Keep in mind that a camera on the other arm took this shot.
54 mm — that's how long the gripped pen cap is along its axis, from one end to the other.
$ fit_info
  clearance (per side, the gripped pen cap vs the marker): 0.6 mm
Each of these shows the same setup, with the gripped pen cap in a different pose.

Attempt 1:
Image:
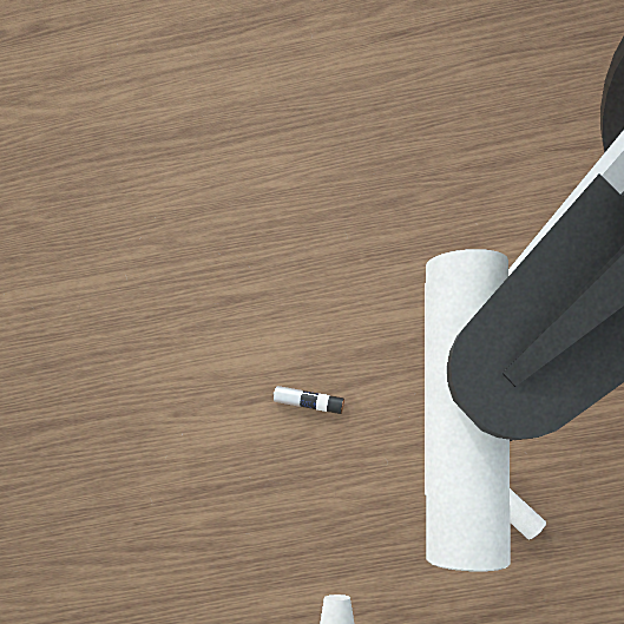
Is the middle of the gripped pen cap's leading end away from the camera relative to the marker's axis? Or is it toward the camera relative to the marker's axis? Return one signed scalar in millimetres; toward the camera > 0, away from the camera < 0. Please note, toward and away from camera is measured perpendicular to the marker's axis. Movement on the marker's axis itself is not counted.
-28.3

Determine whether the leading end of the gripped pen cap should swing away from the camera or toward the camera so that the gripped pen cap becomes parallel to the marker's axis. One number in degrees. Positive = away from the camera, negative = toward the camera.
-4

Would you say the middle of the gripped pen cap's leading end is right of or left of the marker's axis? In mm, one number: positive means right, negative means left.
19.7
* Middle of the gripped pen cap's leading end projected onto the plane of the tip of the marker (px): (467, 565)

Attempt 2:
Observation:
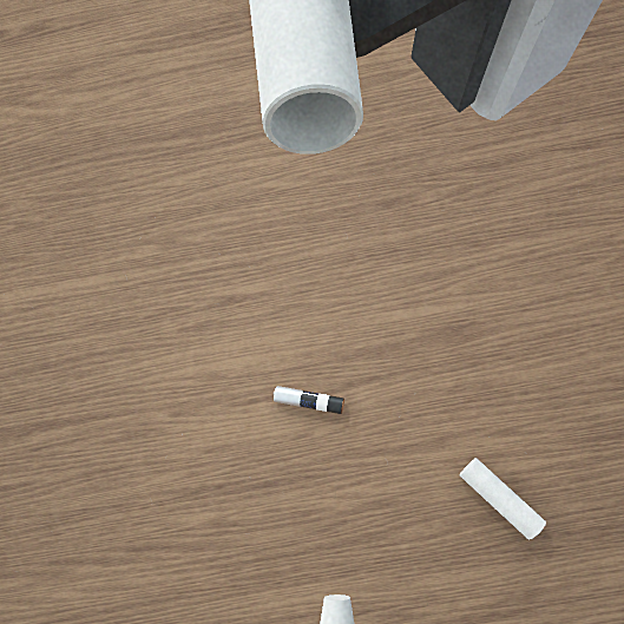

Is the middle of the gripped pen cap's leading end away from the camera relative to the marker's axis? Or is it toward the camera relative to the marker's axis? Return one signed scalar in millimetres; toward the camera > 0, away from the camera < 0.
-0.2

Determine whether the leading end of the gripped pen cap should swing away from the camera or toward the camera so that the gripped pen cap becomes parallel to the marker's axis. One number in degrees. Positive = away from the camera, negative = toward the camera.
0

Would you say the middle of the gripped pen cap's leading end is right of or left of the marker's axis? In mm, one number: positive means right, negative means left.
-3.4
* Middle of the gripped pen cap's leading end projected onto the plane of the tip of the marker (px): (311, 597)

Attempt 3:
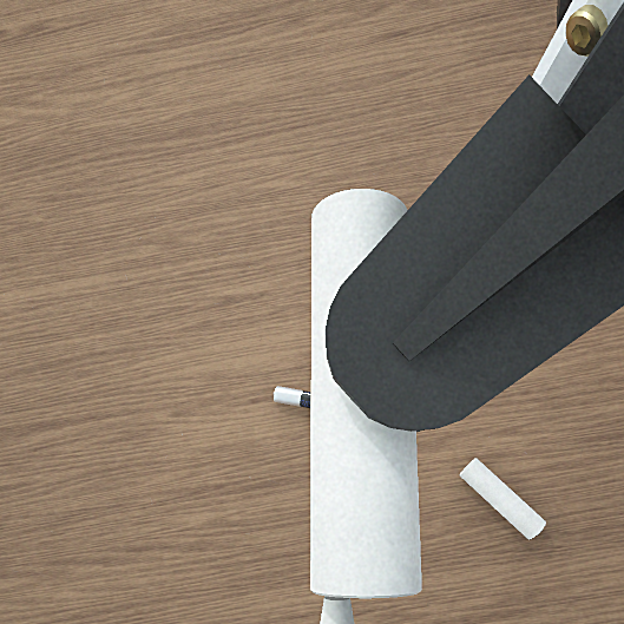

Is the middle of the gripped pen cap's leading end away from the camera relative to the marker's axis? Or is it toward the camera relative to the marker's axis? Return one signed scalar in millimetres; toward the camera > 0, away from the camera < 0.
-0.1

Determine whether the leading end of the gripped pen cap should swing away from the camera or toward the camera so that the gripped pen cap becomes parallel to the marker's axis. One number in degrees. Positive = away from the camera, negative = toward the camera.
5

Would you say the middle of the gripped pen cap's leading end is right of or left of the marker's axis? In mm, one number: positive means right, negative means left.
3.8
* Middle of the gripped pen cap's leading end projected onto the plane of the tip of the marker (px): (365, 597)

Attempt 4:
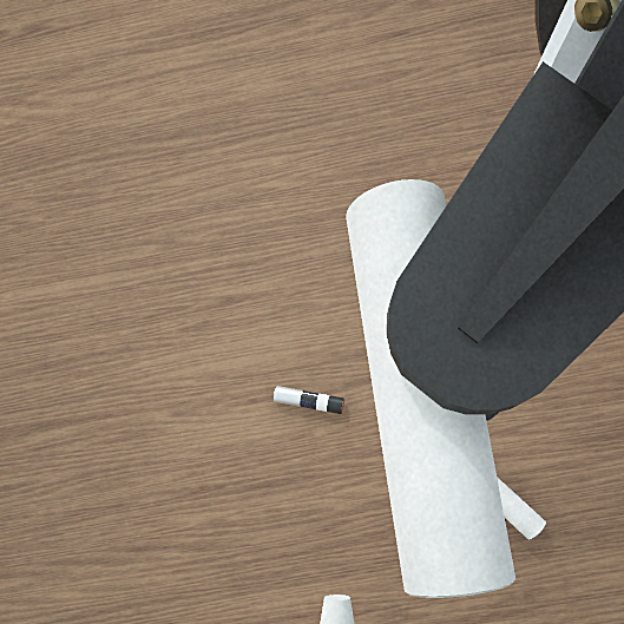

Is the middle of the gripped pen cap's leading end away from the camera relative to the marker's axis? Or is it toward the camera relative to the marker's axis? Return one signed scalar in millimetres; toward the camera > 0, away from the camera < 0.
-2.5

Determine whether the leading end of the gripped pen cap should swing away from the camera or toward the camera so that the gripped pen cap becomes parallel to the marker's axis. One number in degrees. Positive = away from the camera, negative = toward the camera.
1

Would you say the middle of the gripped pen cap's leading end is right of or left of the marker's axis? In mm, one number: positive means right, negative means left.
16.1
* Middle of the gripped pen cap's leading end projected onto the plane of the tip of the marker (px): (459, 596)

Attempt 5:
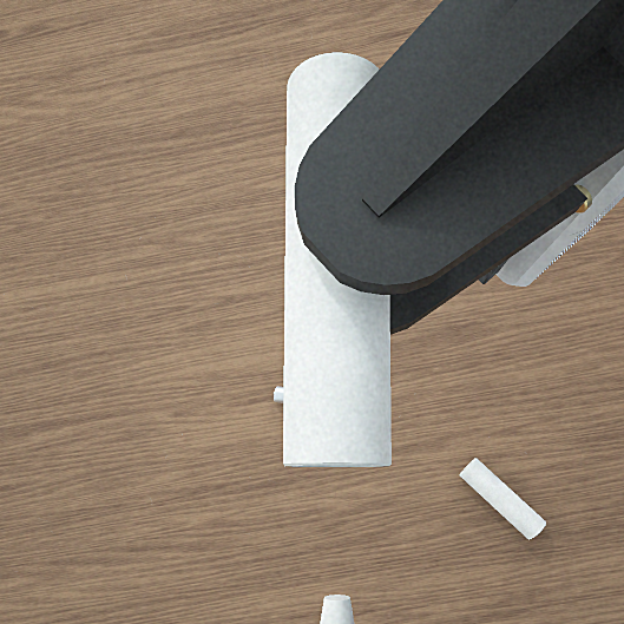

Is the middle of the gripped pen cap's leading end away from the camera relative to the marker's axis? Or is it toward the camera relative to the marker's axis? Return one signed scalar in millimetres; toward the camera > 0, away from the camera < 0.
0.0

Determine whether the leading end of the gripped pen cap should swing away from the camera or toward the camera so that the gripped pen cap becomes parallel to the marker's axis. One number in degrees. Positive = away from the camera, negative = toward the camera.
0

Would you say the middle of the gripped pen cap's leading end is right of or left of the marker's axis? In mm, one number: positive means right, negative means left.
0.0
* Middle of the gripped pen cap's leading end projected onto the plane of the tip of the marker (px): (337, 597)

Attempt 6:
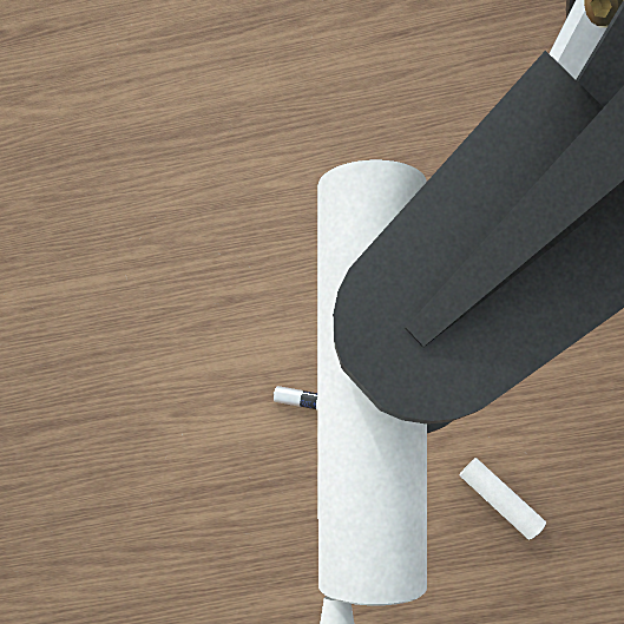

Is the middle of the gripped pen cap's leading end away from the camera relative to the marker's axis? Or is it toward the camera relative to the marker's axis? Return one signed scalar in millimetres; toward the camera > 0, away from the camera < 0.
-2.1

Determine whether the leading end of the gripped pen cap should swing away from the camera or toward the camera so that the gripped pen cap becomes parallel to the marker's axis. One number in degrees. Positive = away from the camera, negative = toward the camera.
-6

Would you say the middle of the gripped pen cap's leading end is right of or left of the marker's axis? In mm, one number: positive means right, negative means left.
4.7
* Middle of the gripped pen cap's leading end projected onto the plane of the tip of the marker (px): (372, 594)

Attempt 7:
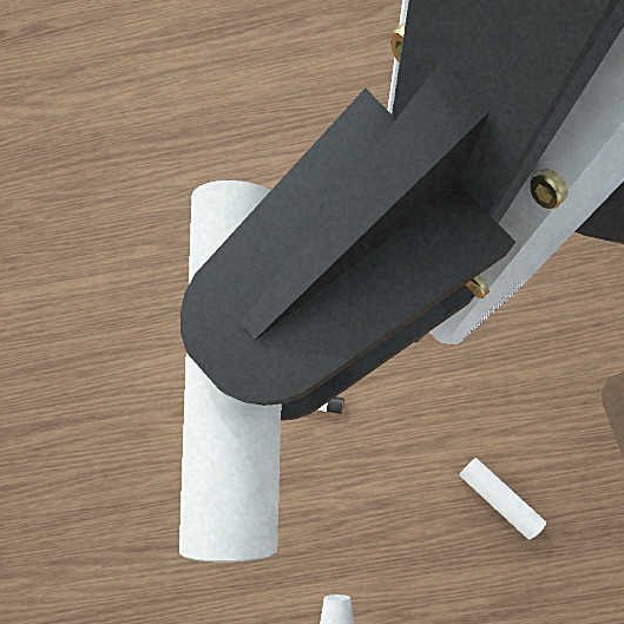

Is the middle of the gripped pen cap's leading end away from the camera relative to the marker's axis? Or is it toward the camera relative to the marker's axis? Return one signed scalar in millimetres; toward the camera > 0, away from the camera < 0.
-12.2

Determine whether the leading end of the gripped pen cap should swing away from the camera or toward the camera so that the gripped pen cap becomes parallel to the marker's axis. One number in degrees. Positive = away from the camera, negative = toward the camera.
-3

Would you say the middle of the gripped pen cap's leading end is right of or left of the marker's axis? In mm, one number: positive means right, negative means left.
-15.2
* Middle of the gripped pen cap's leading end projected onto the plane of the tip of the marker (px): (228, 581)

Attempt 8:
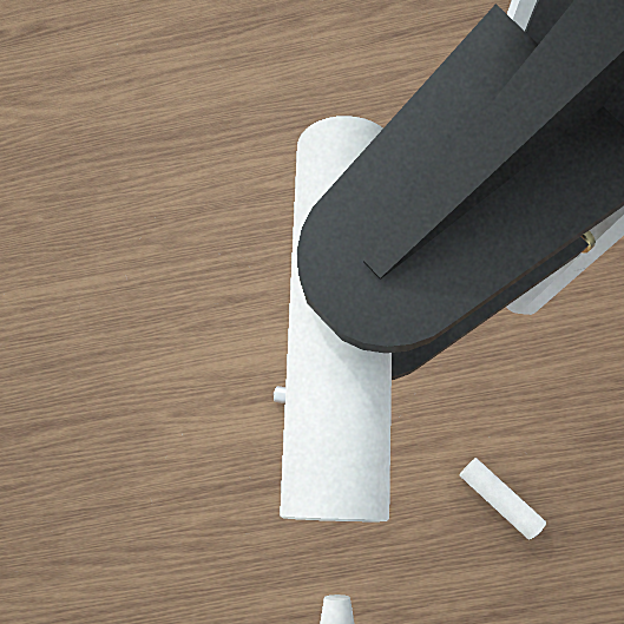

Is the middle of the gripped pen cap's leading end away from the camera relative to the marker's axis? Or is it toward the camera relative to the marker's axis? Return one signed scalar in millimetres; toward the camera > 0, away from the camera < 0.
-0.3

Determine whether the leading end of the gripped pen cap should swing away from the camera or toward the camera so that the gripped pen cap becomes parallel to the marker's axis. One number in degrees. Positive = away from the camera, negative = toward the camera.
3

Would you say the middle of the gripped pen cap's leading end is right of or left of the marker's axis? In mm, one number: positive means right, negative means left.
-0.3
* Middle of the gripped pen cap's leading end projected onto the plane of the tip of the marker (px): (334, 597)
